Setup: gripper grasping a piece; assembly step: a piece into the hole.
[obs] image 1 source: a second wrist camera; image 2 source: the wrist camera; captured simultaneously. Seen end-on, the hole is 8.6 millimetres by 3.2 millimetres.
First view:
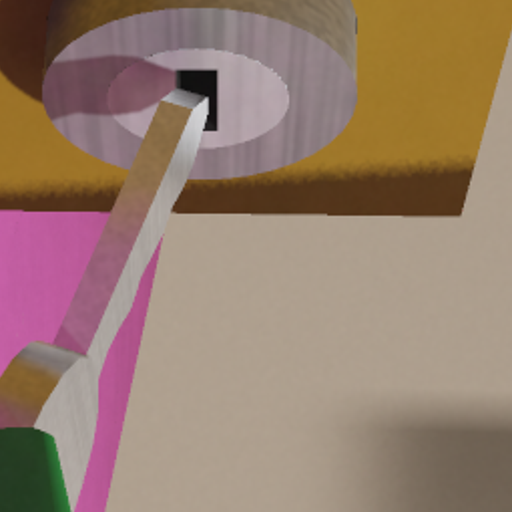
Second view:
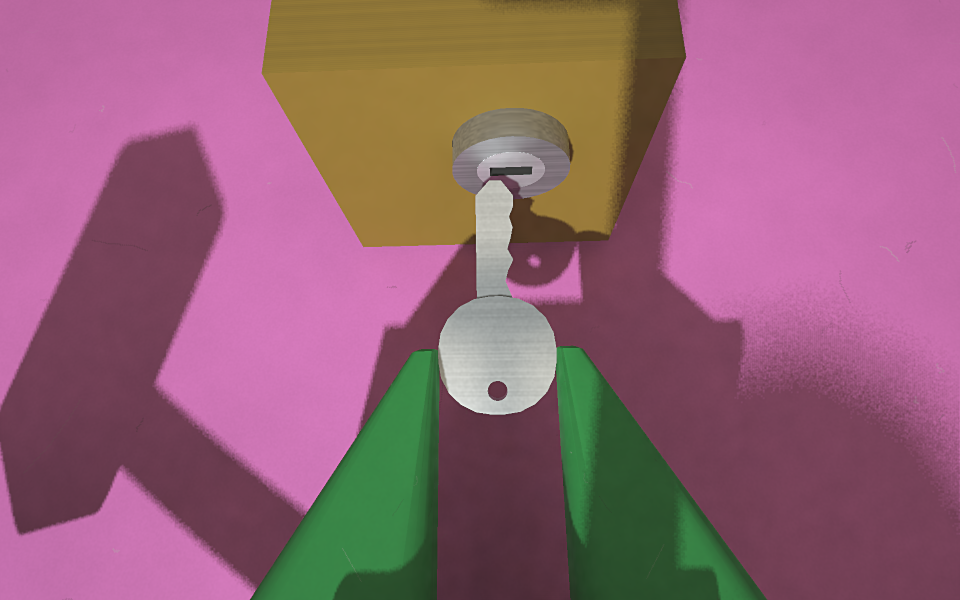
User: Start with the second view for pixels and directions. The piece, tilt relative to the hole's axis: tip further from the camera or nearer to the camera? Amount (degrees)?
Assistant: 18° nearer
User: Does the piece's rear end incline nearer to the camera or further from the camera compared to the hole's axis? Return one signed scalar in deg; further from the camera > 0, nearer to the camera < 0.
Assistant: +18
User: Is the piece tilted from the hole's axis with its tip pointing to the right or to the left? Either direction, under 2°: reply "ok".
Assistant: ok
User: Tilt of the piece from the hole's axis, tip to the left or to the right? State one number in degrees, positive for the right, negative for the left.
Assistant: +1
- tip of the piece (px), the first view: (191, 101)
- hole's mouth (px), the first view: (197, 100)
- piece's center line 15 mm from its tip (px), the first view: (118, 270)
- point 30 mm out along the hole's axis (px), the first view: (182, 468)
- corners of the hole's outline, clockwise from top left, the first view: (175, 69), (218, 69), (218, 130), (177, 130)
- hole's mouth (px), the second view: (510, 171)
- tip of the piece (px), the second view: (494, 181)
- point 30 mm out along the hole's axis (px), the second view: (515, 311)
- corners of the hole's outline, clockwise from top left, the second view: (489, 167), (532, 166), (531, 174), (490, 175)
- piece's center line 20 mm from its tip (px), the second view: (496, 280)
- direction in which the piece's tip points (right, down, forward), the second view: [-0.01, -1.00, 0.00]
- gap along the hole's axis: 2 mm
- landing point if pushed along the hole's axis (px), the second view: (494, 172)
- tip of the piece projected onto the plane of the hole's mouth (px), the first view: (192, 76)
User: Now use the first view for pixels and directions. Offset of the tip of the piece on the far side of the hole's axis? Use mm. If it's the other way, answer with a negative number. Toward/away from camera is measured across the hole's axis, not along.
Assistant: -3
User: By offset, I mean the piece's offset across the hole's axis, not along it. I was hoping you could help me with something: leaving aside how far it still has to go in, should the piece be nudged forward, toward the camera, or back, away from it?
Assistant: back
